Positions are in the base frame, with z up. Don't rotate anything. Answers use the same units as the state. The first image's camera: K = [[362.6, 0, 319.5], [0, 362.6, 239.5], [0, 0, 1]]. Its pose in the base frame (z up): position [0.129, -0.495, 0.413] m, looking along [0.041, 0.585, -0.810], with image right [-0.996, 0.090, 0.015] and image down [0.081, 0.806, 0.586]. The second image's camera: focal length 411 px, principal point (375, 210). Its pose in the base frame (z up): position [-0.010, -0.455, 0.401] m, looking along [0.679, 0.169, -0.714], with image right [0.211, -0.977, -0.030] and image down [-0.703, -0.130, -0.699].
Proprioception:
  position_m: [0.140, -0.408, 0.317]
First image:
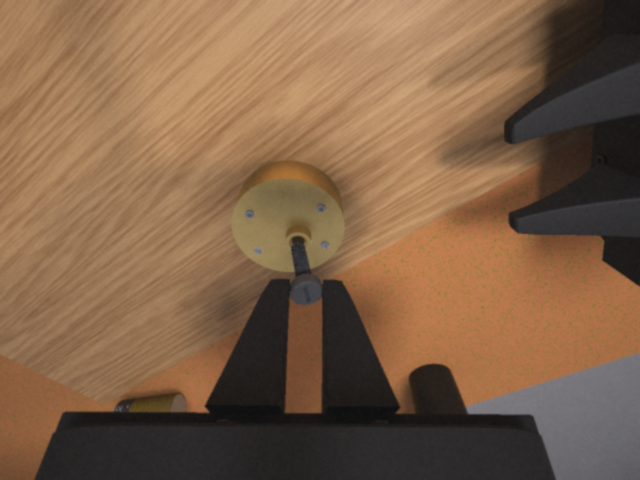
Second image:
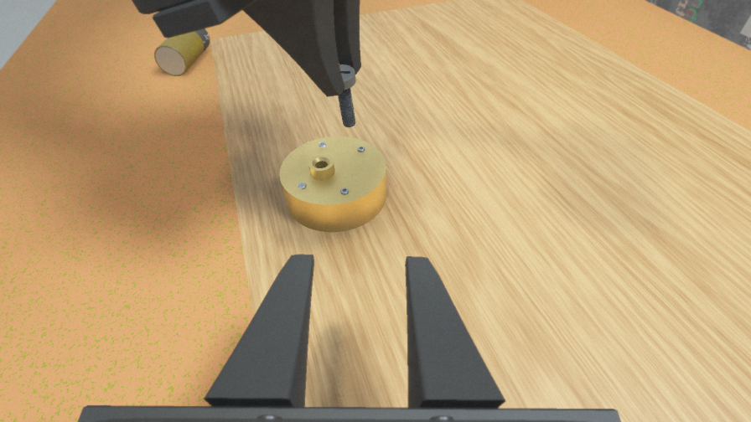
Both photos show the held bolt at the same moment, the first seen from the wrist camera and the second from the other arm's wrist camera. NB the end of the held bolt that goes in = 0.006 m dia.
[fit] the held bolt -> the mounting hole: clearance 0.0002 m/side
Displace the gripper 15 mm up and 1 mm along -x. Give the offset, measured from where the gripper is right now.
[-0.001, 0.000, 0.015]
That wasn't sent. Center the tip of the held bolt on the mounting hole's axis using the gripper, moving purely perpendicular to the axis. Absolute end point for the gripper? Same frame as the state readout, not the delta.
[0.143, -0.390, 0.317]
